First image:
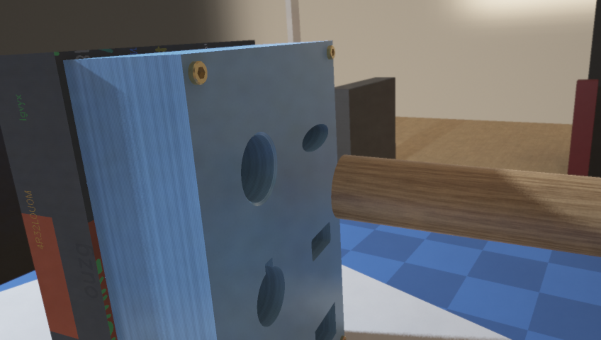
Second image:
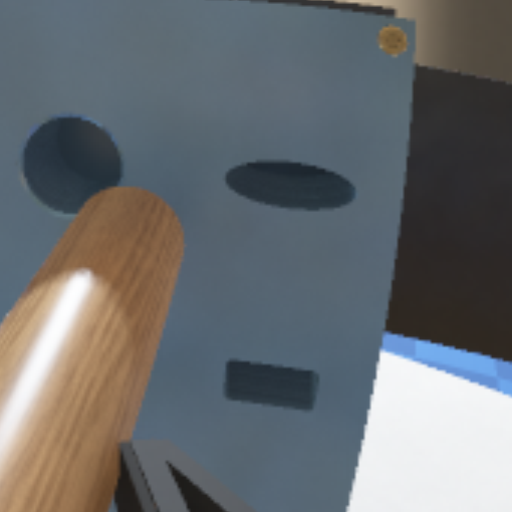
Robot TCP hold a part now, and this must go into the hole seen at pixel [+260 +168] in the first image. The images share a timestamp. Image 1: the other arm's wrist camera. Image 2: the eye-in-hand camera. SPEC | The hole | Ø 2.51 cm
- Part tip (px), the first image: [342, 186]
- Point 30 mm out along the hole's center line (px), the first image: [338, 174]
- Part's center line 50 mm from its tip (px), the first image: [481, 203]
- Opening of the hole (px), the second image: [70, 166]
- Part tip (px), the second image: [128, 240]
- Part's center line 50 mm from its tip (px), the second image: [85, 331]
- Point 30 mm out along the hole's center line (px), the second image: [42, 193]
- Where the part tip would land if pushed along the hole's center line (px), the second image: [142, 213]
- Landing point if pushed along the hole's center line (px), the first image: [284, 182]

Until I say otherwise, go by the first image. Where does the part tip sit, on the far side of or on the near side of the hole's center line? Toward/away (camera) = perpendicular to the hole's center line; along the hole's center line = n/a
Far side

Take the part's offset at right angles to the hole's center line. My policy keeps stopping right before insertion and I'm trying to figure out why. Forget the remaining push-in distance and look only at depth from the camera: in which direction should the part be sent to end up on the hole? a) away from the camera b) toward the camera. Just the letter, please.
b

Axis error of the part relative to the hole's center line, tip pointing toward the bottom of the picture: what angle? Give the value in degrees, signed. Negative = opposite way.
-2

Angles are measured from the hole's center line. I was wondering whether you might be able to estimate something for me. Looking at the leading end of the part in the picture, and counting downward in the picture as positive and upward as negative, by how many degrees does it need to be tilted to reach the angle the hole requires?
+2°

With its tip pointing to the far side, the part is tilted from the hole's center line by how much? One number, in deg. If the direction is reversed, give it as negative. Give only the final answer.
-1

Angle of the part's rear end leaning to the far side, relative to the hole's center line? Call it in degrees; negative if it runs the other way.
1

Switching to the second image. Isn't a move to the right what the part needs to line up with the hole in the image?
No

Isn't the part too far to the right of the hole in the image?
Yes
